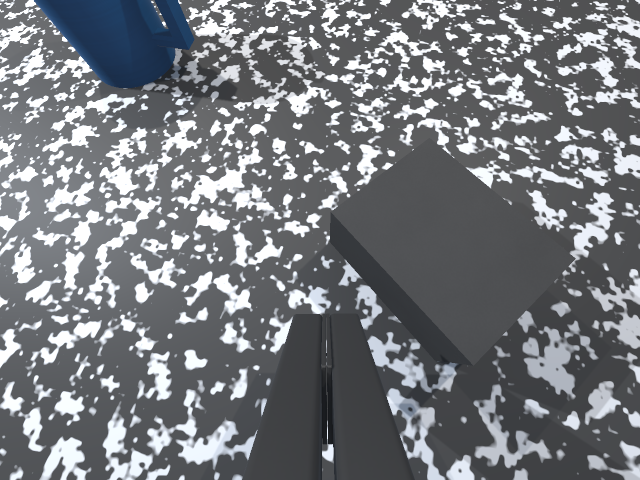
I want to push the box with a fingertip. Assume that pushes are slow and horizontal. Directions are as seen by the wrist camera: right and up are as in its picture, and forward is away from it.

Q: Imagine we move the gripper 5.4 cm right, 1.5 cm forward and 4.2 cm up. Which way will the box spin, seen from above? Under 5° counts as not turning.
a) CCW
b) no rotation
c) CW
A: b
